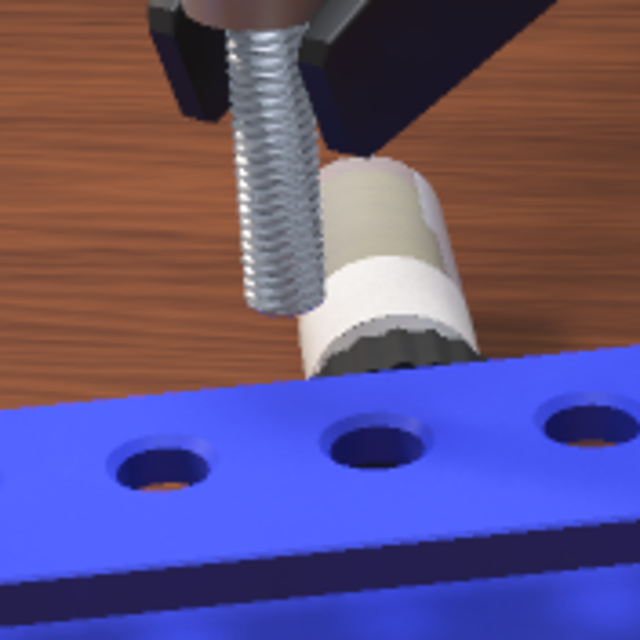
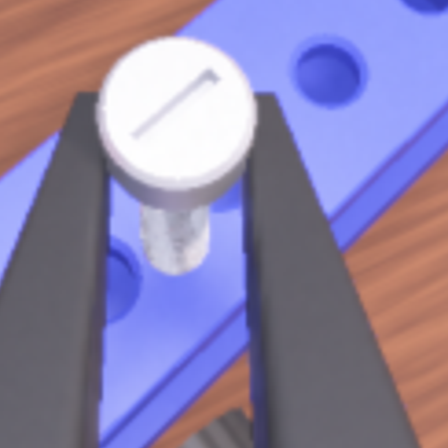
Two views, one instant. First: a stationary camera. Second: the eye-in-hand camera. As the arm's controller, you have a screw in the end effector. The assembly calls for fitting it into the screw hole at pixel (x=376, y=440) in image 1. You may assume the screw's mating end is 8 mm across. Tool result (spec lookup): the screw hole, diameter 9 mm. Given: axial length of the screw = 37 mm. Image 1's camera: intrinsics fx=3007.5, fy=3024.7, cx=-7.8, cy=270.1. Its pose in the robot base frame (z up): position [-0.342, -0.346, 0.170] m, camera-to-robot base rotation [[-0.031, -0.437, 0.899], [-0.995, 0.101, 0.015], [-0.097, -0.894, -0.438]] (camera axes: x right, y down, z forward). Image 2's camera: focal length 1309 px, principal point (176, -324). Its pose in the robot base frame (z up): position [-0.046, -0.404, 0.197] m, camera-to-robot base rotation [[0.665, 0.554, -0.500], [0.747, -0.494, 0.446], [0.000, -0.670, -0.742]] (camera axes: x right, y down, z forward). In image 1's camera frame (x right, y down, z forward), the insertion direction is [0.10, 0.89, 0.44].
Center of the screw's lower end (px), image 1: (286, 299)
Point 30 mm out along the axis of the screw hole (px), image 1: (362, 152)
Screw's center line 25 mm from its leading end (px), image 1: (269, 55)
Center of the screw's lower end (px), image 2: (174, 241)
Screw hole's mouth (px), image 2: (97, 279)
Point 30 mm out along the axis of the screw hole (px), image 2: (85, 187)
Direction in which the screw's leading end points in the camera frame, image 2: [-0.01, 0.67, 0.74]
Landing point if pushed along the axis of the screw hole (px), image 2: (174, 277)
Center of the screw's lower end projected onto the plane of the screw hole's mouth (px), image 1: (293, 416)
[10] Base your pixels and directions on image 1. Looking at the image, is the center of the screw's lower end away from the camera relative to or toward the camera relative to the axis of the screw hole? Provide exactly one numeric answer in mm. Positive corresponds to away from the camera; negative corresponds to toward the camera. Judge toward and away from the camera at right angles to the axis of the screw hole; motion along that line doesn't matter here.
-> 5
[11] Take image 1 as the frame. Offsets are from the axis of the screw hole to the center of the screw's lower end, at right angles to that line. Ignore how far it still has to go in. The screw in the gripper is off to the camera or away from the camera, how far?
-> Away from the camera, 5 mm.
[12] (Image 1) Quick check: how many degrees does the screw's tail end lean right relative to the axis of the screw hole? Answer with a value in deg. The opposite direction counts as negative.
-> 0
